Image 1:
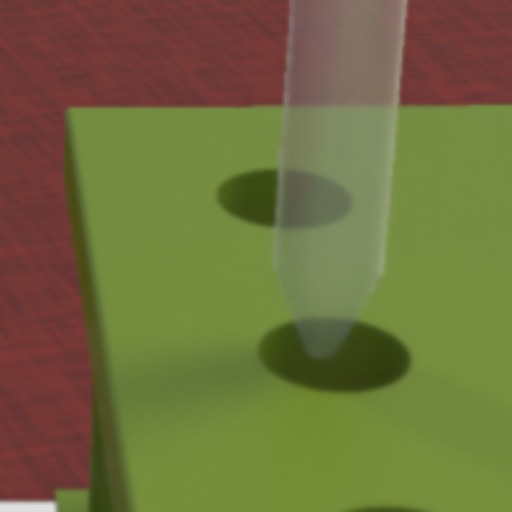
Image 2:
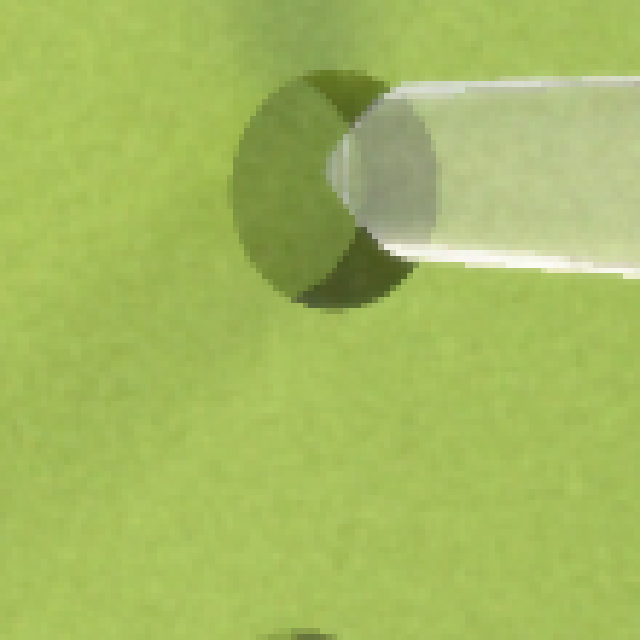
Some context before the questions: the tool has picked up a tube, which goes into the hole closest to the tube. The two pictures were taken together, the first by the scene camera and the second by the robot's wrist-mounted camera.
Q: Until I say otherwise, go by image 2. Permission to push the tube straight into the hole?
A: Yes. It's lined up and straight, so slide it straight in.
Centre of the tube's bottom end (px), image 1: (321, 352)
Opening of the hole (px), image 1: (334, 354)
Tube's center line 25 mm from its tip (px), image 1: (343, 64)
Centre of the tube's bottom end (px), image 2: (342, 169)
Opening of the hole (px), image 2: (337, 189)
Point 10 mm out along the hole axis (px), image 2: (442, 193)
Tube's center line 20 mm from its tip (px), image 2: (568, 174)
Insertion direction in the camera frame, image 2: [-0.42, 0.01, 0.91]
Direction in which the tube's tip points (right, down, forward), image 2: [-0.42, 0.01, 0.91]
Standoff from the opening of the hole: 0 mm
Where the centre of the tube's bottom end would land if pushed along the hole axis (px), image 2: (341, 169)
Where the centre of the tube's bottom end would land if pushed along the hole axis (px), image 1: (321, 353)
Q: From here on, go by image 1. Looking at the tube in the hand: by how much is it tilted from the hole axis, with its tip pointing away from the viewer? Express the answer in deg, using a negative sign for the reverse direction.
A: 0
